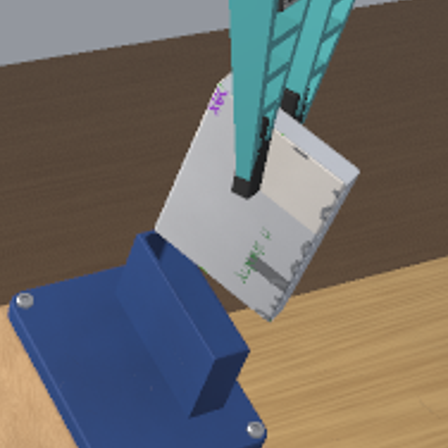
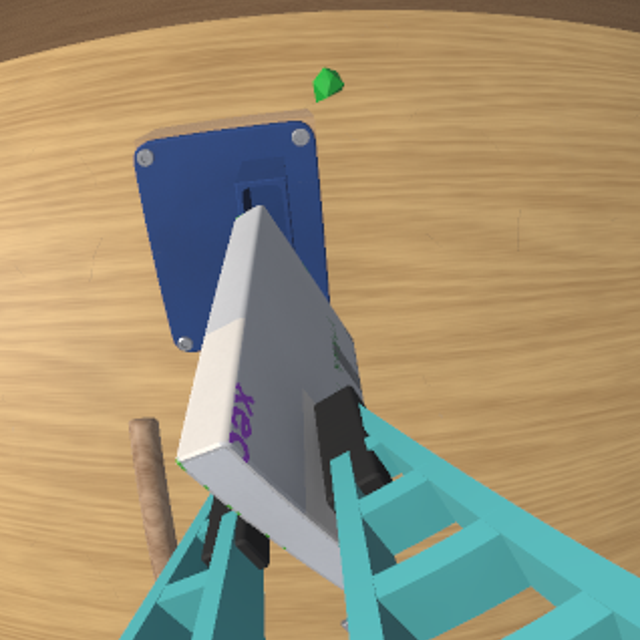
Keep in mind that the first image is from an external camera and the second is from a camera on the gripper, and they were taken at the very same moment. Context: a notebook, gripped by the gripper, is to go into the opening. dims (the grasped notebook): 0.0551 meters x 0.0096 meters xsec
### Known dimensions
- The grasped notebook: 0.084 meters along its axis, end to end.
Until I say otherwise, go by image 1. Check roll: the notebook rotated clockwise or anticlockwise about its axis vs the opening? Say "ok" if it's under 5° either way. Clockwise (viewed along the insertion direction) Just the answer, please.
Anticlockwise

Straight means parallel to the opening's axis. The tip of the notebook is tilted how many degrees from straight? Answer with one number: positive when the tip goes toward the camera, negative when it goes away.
-5°

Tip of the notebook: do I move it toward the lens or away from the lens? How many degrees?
Toward the lens, 5°

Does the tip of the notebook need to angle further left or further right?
Further right

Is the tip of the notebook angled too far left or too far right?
Too far left

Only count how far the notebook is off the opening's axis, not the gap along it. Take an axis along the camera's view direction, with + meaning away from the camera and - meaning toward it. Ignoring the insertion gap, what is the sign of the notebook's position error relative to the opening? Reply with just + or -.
+

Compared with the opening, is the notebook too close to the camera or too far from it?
Too far

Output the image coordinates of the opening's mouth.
(192, 290)

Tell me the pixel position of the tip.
(218, 268)

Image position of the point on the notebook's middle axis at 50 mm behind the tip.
(258, 187)

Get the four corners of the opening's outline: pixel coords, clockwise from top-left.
(143, 235), (170, 229), (244, 346), (216, 355)

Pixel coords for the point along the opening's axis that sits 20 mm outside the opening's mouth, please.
(207, 255)

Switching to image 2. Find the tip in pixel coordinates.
(298, 284)

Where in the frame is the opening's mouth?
(272, 274)

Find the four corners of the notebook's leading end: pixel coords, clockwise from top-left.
(234, 219), (261, 203), (353, 340), (329, 351)

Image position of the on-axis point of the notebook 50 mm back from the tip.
(300, 403)

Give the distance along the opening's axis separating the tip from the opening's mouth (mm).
10 mm

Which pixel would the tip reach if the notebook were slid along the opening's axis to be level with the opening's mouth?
(297, 271)

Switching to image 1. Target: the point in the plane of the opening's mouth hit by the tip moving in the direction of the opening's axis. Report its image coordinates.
(210, 285)
